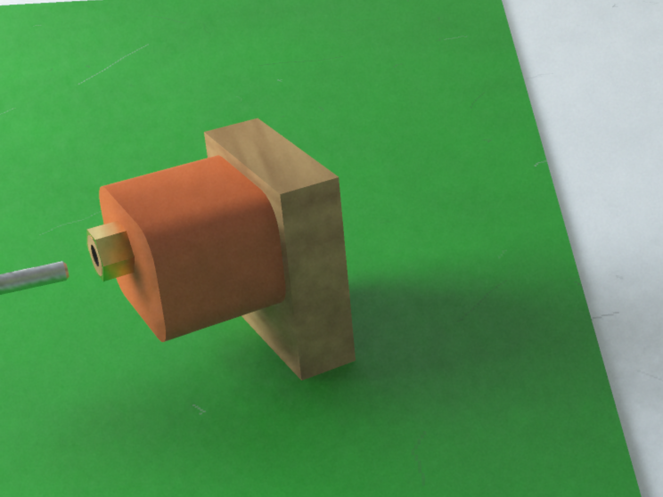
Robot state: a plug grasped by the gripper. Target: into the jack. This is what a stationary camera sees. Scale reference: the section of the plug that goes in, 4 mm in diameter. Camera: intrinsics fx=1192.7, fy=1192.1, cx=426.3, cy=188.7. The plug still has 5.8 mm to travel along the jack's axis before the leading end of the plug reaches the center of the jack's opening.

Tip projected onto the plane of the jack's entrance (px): [95, 262]

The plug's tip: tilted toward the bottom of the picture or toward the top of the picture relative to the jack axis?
Down

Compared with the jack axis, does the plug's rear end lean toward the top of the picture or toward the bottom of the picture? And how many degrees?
5 deg up
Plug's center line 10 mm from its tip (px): [16, 281]
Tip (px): [67, 270]
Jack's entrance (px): [95, 255]
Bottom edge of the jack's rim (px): [98, 266]
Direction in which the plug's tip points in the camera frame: [0.90, -0.19, 0.39]

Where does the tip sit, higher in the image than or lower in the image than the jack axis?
Lower
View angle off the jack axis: 79 deg
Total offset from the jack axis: 2.1 mm
